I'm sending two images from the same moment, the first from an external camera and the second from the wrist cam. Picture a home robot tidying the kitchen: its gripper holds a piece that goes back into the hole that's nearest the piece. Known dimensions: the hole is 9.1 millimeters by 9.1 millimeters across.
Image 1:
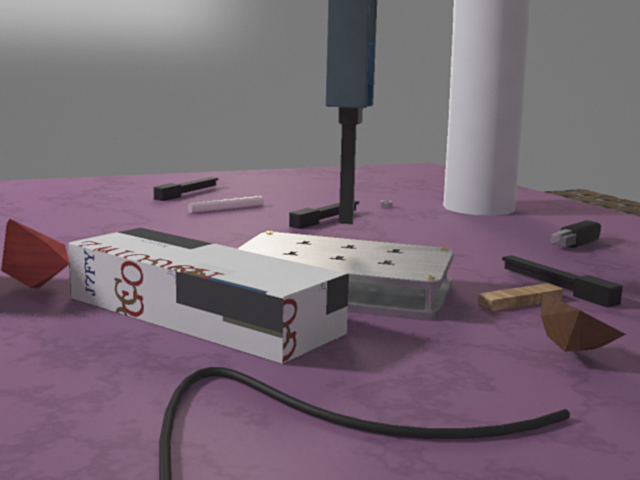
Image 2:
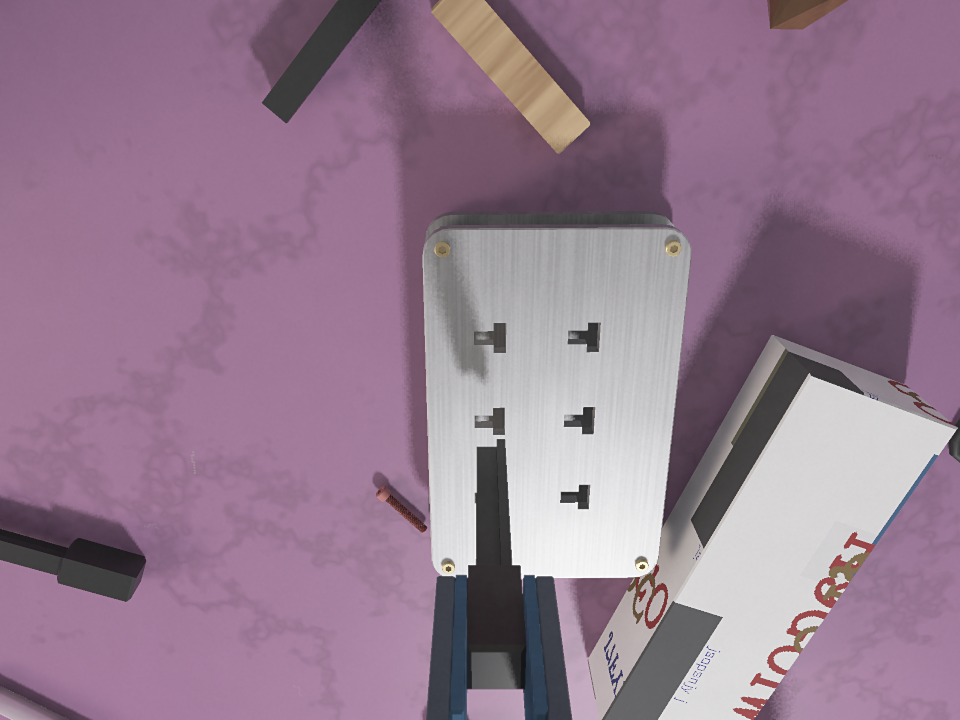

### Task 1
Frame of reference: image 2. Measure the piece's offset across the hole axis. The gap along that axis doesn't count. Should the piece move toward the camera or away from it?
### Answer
toward
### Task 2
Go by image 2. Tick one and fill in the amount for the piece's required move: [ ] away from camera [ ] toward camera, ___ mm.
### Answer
Toward camera, 2 mm
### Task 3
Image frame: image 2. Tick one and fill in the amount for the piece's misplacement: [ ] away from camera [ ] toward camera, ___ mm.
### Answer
Away from camera, 2 mm
